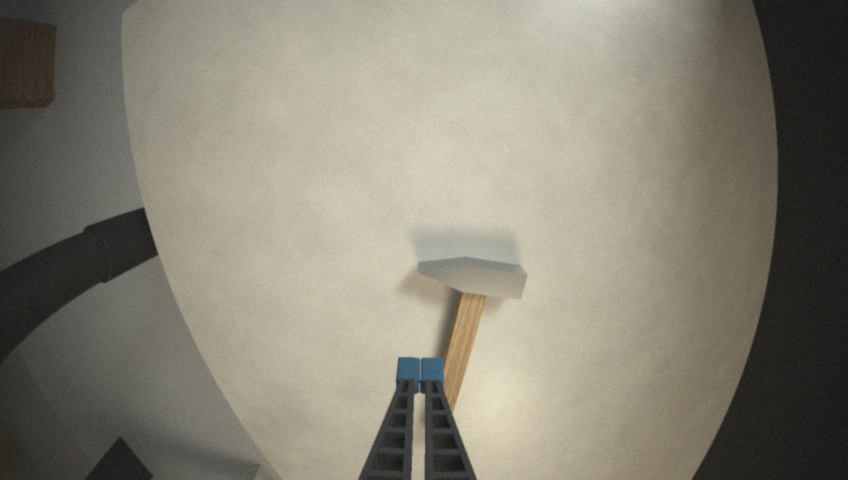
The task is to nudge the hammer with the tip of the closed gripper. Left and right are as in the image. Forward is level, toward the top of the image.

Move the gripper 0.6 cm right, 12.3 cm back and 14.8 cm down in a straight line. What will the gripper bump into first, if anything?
Nothing
